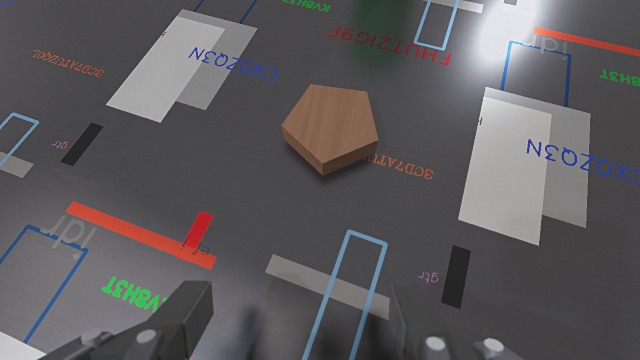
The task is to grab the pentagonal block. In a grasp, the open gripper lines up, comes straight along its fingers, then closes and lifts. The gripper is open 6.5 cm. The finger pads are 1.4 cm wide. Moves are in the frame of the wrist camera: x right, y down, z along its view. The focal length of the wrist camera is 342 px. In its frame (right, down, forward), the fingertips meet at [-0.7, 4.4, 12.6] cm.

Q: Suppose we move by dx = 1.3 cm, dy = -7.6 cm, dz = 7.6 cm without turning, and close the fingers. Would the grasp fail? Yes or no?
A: No

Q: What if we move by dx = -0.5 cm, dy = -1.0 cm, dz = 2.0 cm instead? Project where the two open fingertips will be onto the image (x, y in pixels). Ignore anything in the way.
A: [215, 257] and [367, 260]

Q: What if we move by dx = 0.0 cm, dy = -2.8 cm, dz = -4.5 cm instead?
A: [153, 243] and [428, 248]

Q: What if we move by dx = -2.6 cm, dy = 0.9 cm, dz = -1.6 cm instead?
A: [117, 341] and [317, 346]

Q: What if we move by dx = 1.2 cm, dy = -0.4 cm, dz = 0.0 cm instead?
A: [245, 285] and [422, 289]

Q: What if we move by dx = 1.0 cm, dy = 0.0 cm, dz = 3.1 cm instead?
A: [256, 274] and [397, 277]

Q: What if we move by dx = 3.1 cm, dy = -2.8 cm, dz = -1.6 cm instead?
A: [292, 229] and [496, 232]
